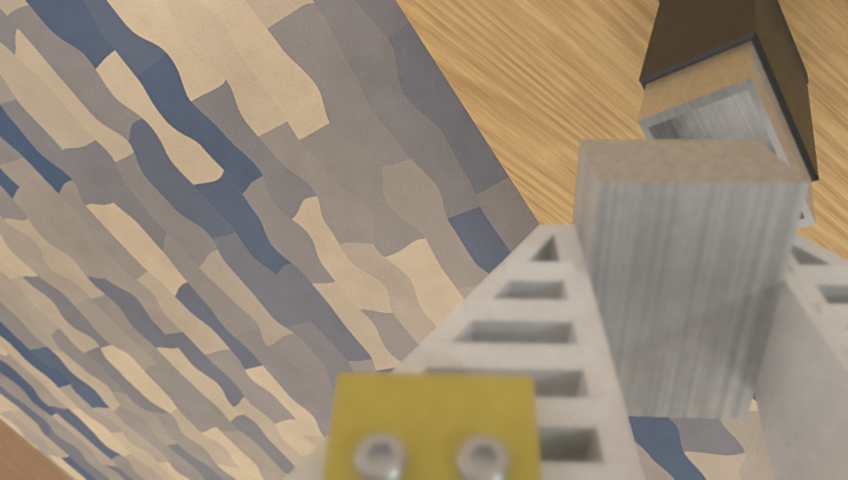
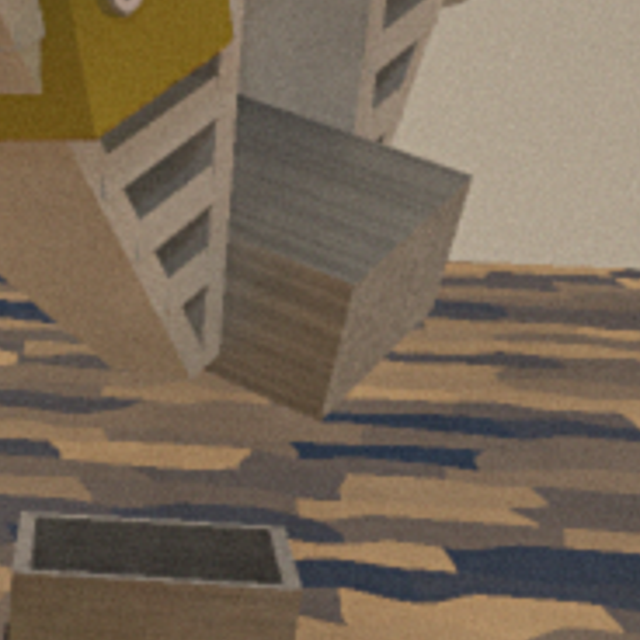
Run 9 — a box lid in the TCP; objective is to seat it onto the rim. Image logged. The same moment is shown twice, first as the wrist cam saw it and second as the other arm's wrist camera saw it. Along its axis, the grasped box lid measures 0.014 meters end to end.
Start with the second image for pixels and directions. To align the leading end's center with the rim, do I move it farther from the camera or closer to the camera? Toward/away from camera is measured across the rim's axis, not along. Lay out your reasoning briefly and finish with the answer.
The second image: leading end at (226, 303), rim at (153, 548)
The first image: leading end at (650, 252), rim at (726, 172)
Let g be the gap along the axis, d the offset away from the second image's camera, and s the offset to the right in the second image
s ≈ 4.5 mm
In the second image it looks 24.1 mm out along the axis: 0.93 g + 0.36 d - 0.01 s = 24.1
In the first image it looks -9.0 mm across the axis (right is positive): -0.95 d - 0.32 s = -9.0
Solving: g = 22.9 mm, d = 8.0 mm
Answer: closer

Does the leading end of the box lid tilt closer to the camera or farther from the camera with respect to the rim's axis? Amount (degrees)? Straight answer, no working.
farther, 21 deg

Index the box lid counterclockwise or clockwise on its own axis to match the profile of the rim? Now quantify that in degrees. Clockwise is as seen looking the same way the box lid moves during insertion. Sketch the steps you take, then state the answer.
Across its leading end, its midline runs from (89, 245) to (377, 366)
Matched to the rim, that would run from (59, 292) to (396, 314)
So it's rolled about 32° clockwise
Answer: counterclockwise, 32 deg
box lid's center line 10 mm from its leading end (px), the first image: (669, 291)
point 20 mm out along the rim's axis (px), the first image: (722, 253)
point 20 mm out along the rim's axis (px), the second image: (173, 349)
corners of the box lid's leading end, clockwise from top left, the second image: (25, 293), (148, 200), (431, 313), (318, 424)
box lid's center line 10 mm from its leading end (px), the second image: (243, 209)
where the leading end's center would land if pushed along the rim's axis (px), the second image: (200, 524)
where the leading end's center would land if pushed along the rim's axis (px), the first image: (665, 163)
